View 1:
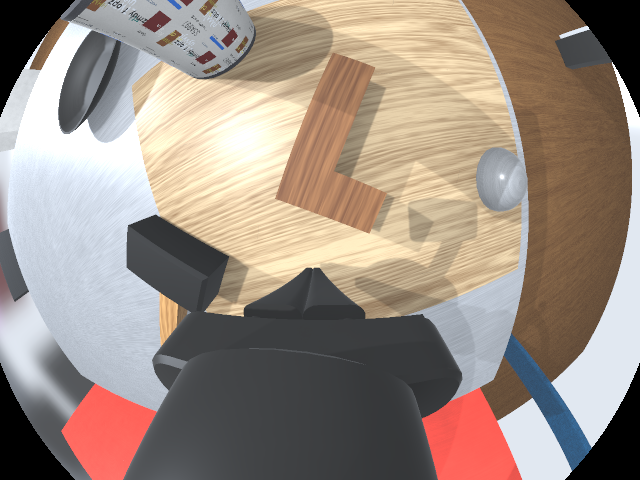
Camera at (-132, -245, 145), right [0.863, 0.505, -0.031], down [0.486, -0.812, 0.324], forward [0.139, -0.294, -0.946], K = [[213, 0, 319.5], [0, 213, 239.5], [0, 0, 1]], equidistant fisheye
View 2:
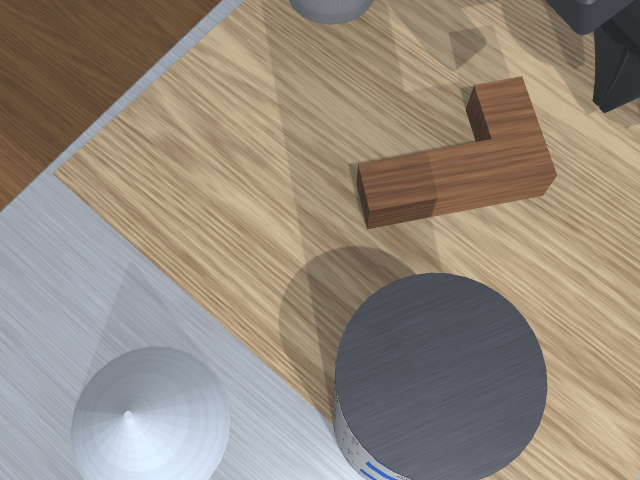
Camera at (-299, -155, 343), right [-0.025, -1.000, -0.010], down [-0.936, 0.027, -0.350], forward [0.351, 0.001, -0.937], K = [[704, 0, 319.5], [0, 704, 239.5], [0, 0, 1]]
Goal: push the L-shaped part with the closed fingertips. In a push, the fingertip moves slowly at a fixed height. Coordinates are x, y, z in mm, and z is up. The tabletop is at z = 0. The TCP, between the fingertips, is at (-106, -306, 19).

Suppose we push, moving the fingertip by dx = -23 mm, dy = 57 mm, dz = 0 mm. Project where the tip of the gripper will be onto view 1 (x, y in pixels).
(327, 179)

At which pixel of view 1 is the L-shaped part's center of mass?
(332, 148)

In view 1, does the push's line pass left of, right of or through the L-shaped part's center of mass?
Through it

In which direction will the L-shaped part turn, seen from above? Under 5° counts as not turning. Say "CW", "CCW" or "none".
none

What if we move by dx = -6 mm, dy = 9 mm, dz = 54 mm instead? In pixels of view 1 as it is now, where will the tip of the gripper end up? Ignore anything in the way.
(304, 309)

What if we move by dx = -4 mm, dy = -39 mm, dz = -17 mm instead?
(286, 296)

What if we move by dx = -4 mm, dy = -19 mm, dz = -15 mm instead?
(297, 279)

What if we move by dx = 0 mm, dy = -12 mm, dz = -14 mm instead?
(306, 276)
